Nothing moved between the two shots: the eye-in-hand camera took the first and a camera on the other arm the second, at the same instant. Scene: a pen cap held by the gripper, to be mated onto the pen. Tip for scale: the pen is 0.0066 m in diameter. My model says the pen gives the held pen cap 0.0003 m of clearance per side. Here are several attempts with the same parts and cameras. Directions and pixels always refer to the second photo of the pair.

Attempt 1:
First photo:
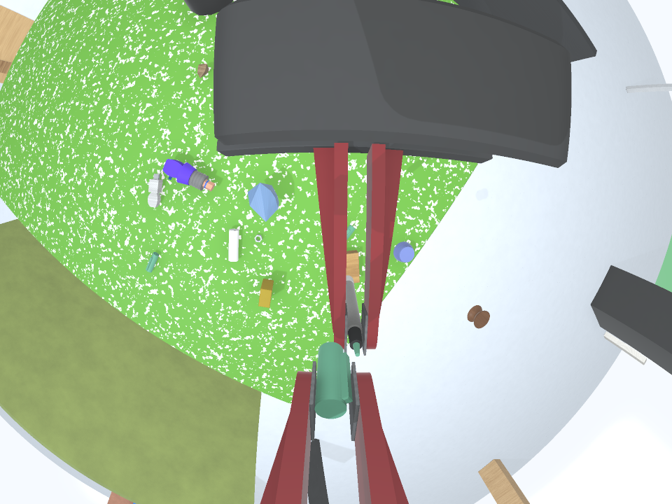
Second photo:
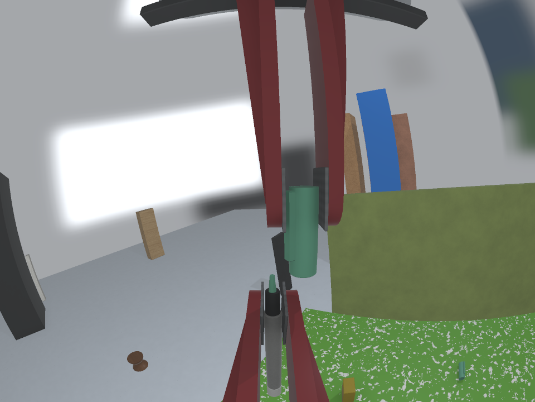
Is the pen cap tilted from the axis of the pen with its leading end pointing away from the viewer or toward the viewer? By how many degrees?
0 deg

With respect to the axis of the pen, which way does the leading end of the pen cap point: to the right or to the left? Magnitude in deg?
0 deg
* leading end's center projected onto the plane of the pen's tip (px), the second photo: (302, 279)

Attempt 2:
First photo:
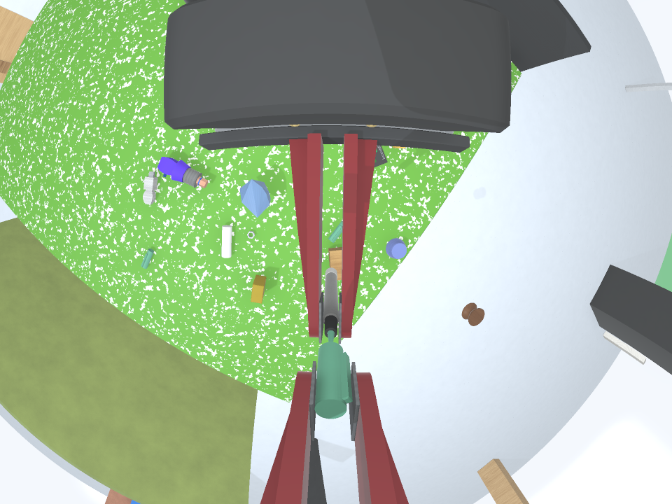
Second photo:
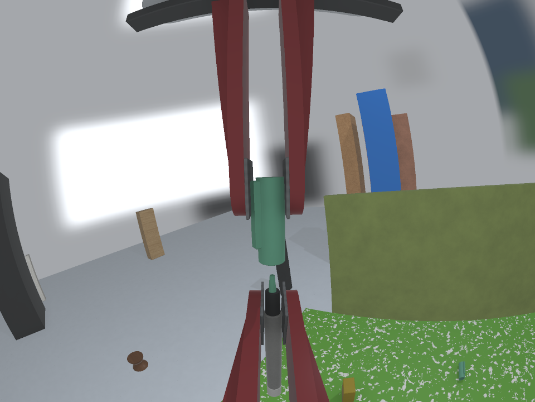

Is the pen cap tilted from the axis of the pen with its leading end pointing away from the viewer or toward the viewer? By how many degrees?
0 deg

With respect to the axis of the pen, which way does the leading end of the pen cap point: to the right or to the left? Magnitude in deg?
0 deg
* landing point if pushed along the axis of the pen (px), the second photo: (272, 275)
